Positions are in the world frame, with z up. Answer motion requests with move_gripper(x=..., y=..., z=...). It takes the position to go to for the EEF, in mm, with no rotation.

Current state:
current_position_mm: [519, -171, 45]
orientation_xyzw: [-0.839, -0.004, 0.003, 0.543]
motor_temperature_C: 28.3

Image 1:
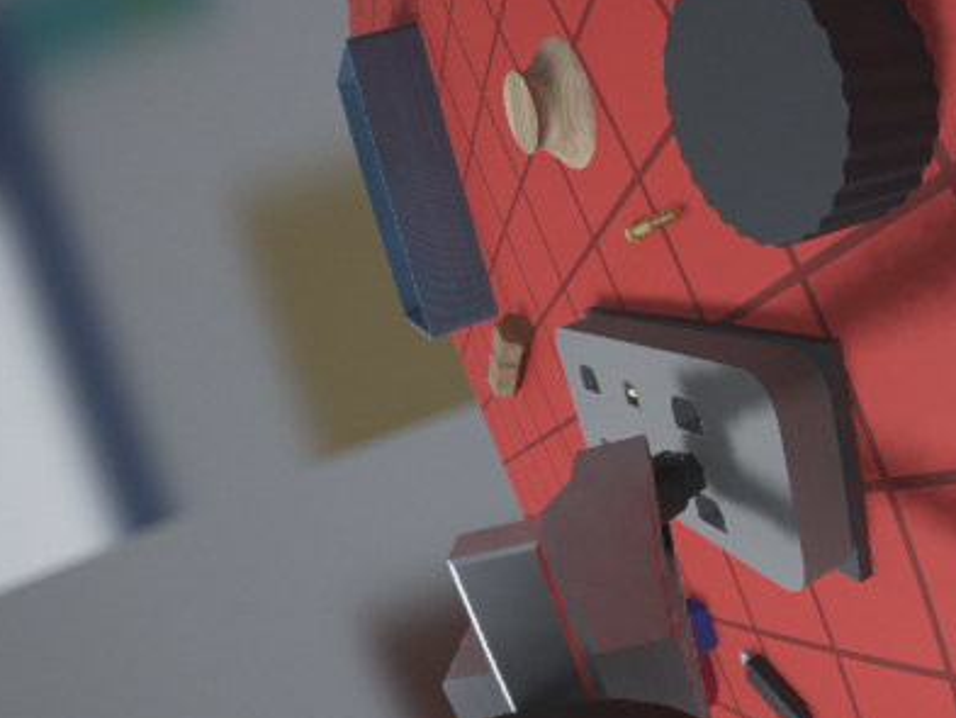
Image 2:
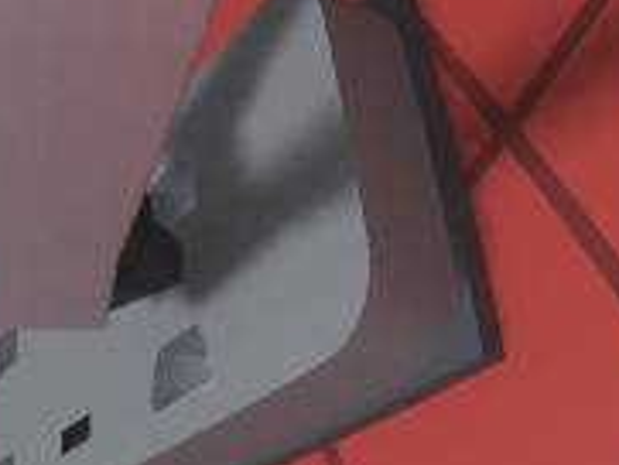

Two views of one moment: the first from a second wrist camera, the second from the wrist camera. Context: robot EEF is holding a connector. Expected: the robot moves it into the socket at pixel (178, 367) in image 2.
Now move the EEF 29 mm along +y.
move_gripper(x=519, y=-142, z=45)

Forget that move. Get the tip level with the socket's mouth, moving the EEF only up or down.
move_gripper(x=519, y=-171, z=40)

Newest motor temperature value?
28.3 C
